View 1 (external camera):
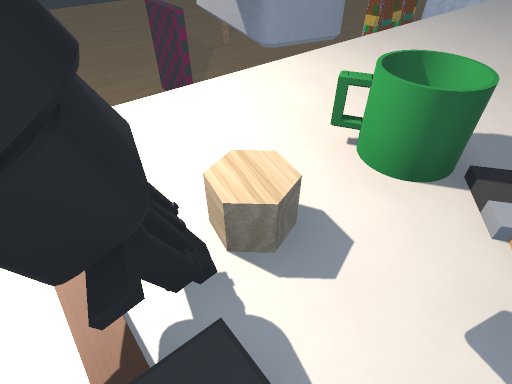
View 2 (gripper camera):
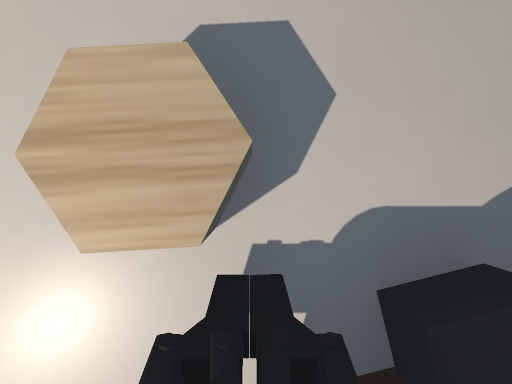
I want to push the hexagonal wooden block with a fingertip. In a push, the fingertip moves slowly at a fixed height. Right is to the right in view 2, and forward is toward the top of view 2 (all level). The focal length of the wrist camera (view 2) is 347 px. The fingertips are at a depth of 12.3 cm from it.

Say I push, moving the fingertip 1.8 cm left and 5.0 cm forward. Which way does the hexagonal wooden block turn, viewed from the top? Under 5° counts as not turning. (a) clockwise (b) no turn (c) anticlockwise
c

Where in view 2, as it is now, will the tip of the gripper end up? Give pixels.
(197, 146)
